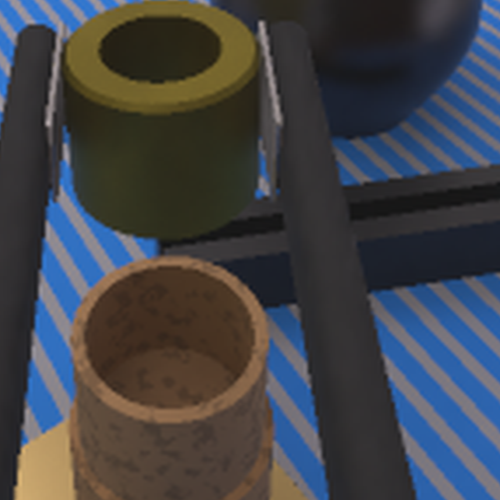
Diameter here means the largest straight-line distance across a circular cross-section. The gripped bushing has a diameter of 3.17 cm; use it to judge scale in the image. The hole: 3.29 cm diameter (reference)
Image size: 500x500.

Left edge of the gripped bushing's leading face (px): (72, 174)
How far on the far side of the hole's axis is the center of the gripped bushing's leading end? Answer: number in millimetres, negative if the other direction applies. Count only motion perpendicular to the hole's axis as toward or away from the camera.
-3.0
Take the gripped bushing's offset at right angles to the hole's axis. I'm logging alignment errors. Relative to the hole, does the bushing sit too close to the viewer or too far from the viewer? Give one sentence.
It sits too close to the viewer.
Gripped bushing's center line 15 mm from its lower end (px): (162, 99)
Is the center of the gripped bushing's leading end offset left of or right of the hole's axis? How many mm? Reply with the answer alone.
0.1 mm left
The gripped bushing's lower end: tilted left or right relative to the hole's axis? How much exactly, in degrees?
1° right
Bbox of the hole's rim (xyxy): [84, 265, 254, 409]
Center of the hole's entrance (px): (169, 332)
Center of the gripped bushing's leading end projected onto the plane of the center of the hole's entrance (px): (169, 345)
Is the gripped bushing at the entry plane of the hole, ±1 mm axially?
No
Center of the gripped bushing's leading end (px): (165, 172)
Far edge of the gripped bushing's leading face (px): (164, 114)
